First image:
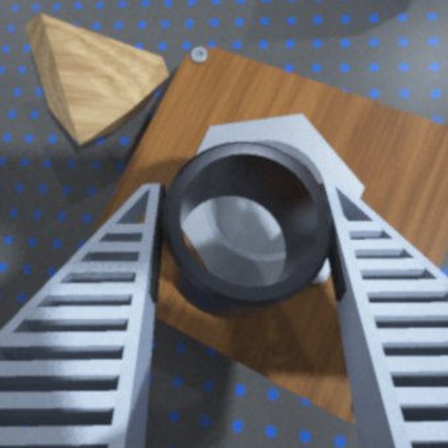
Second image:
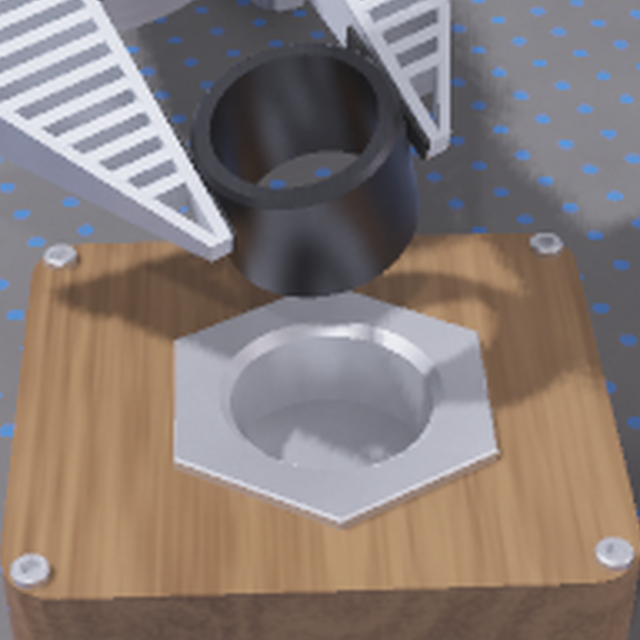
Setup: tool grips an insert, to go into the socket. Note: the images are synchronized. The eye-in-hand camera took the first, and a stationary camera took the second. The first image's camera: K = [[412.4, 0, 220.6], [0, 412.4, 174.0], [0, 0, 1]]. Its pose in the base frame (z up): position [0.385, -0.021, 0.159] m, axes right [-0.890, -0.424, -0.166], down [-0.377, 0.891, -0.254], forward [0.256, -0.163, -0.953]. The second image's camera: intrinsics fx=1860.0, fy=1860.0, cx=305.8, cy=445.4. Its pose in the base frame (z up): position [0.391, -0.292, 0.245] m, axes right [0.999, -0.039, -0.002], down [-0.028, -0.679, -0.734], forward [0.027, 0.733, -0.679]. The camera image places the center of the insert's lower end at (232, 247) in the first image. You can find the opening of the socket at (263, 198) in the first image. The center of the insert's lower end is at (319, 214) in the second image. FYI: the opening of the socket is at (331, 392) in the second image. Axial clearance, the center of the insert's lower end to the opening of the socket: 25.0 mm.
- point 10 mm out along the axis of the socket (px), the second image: (331, 349)
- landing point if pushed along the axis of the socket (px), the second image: (319, 324)
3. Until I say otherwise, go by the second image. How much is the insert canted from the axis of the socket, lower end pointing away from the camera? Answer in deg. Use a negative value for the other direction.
16
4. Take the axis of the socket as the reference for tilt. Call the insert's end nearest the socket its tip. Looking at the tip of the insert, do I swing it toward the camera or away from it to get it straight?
Toward
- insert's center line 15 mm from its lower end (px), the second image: (304, 161)
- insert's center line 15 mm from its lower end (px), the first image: (241, 230)
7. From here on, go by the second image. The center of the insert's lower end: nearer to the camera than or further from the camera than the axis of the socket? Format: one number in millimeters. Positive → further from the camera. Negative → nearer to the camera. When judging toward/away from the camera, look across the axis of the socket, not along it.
19.1
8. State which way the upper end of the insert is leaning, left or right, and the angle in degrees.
Left, 10 degrees
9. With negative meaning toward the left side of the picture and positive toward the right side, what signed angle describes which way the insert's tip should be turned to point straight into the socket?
-10°
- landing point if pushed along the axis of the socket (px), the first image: (243, 253)
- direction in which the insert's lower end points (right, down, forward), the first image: [-0.12, 0.41, 0.90]
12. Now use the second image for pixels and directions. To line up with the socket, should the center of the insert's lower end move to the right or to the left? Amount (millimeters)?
right, 2.3 mm
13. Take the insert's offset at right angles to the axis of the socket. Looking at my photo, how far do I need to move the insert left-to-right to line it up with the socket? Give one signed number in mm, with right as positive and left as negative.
+2.3 mm
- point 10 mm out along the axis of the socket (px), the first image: (261, 191)
